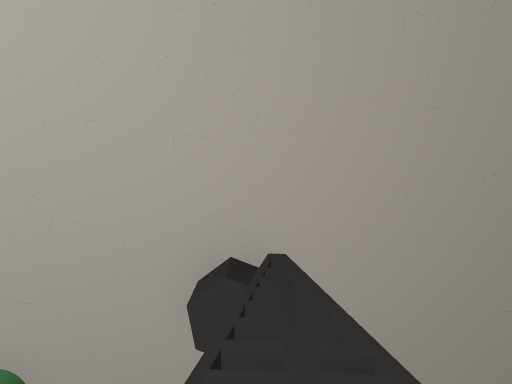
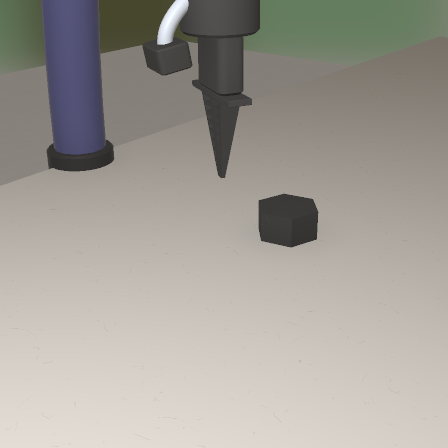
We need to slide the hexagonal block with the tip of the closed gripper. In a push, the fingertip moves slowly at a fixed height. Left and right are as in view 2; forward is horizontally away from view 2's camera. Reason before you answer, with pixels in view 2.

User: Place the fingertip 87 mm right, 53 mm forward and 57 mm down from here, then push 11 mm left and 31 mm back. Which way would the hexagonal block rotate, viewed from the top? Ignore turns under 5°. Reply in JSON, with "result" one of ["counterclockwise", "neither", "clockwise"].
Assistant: Center of mass: (287, 219)
Path: (299, 206) to (291, 217)
The line of the push goes through the center of mass.
That leaves almost no lever to turn it.
Answer: {"result": "neither"}
